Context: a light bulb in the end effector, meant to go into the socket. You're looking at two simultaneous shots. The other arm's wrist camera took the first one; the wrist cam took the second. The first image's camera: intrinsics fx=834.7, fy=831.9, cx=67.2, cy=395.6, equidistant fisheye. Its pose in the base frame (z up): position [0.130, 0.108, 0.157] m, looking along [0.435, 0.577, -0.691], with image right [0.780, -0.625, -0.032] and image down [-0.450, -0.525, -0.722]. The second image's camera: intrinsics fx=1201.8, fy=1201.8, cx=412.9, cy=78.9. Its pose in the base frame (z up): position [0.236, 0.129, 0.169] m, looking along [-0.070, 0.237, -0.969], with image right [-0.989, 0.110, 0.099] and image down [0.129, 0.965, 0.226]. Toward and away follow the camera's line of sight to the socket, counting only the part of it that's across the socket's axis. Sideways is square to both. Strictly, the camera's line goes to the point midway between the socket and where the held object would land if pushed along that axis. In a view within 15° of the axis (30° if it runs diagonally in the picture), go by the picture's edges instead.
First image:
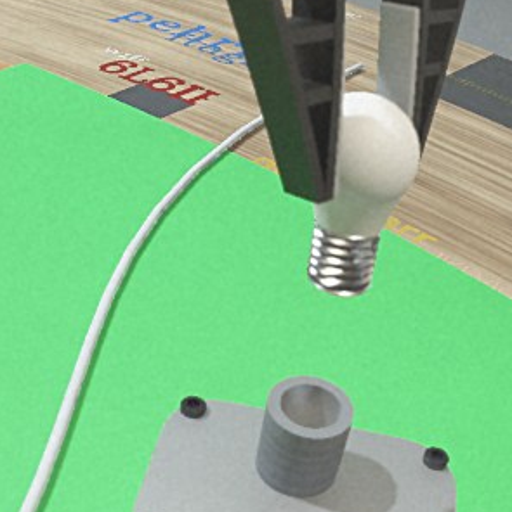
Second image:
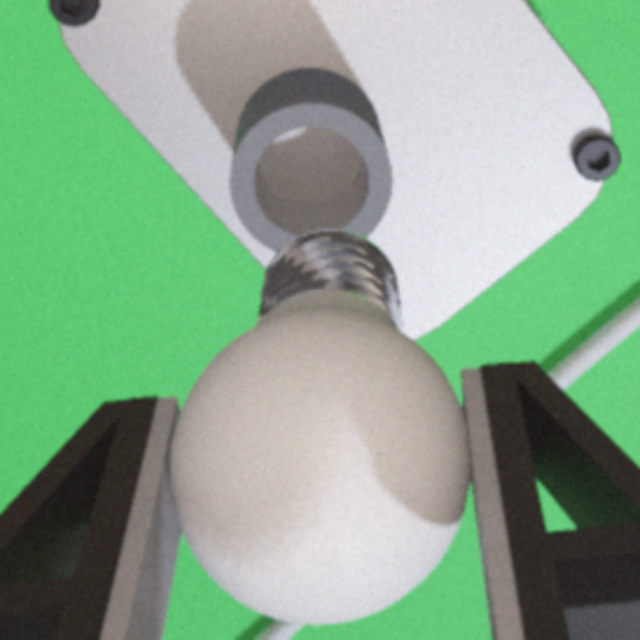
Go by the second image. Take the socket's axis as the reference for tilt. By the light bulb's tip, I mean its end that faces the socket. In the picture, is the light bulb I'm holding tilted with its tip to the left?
No
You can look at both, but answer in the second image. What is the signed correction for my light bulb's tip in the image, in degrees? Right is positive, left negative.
-4°
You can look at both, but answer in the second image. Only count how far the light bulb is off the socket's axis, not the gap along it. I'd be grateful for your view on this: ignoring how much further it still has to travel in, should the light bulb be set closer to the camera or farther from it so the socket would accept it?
farther
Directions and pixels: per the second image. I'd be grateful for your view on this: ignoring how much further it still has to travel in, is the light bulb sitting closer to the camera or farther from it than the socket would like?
closer
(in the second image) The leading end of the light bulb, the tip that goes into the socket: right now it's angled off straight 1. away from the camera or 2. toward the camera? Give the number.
2
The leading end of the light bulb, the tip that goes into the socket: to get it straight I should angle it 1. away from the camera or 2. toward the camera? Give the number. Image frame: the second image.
1
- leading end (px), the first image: [338, 281]
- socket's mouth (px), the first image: [310, 405]
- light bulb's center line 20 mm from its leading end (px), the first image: [355, 178]
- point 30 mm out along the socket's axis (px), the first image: [337, 286]
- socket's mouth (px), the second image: [311, 182]
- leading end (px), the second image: [331, 289]
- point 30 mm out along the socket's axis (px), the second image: [317, 289]
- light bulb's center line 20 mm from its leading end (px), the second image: [324, 420]
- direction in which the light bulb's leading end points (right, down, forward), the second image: [-0.04, -0.29, 0.96]
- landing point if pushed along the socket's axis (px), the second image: [322, 175]
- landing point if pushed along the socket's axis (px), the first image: [309, 410]
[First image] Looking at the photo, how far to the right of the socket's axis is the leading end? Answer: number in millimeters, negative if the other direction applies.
0.0
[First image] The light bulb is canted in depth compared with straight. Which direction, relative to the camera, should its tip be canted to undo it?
Away from the camera
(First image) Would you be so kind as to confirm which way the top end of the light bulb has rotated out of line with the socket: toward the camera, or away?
Away
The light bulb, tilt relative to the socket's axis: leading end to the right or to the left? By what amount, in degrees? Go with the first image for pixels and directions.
1° right
